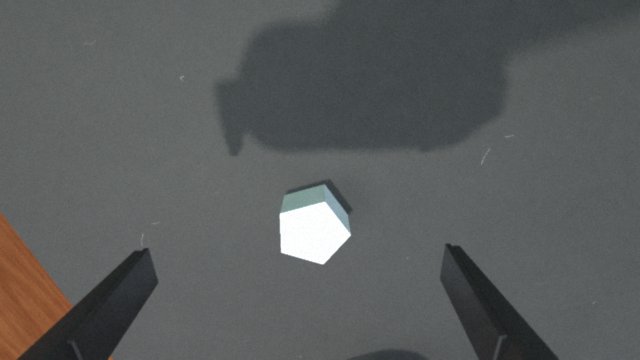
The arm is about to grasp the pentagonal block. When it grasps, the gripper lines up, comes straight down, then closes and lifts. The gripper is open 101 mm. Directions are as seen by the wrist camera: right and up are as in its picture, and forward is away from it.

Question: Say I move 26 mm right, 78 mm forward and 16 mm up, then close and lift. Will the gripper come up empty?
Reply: No.

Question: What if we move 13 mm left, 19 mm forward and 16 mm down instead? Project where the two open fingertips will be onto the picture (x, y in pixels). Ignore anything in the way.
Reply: [145, 292] and [392, 289]

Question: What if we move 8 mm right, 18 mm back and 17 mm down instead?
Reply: [149, 338] and [492, 334]

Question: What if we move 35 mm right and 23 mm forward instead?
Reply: [263, 251] and [504, 247]

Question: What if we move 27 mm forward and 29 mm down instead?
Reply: [186, 315] and [418, 312]

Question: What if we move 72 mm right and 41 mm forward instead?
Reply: [347, 242] and [560, 239]

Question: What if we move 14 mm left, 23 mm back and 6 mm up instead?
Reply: [62, 264] and [420, 259]

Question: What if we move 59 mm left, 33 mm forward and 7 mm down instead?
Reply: [61, 260] and [283, 257]

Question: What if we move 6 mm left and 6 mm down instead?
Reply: [137, 283] and [425, 279]
